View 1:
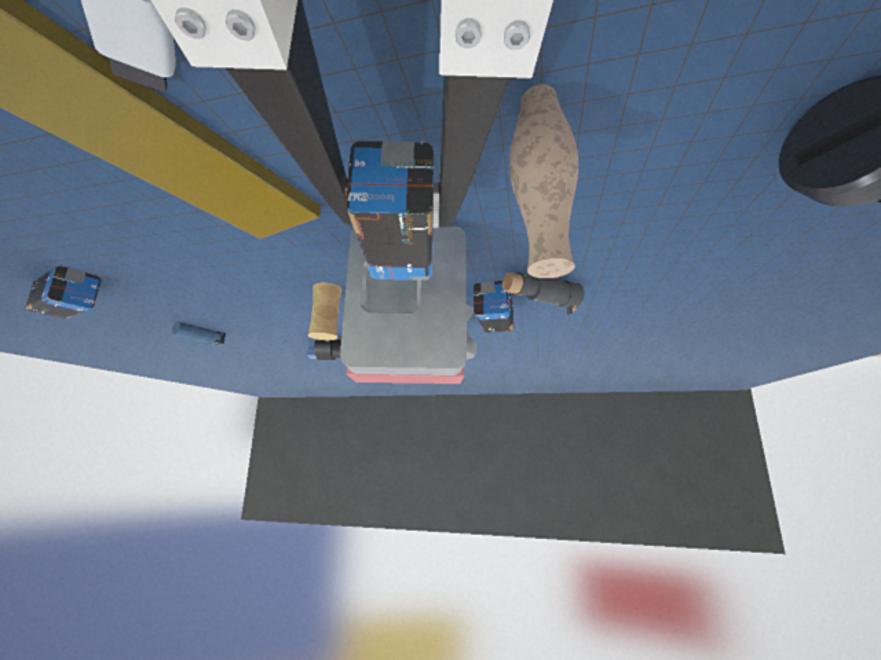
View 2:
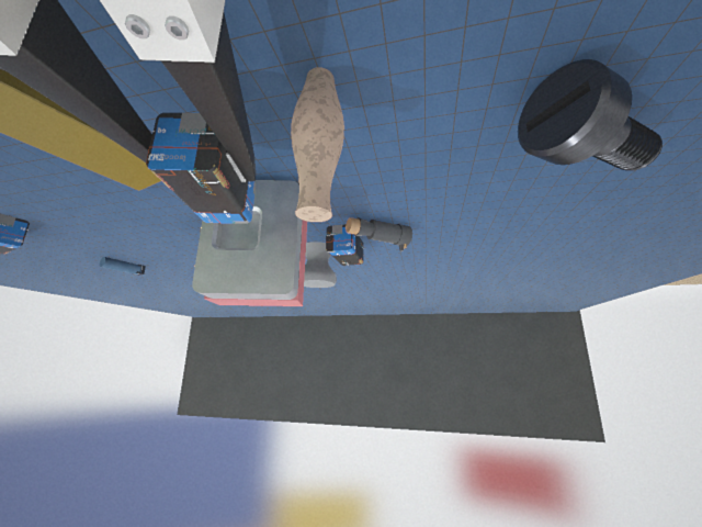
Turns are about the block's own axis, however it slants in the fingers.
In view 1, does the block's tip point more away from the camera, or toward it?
Away
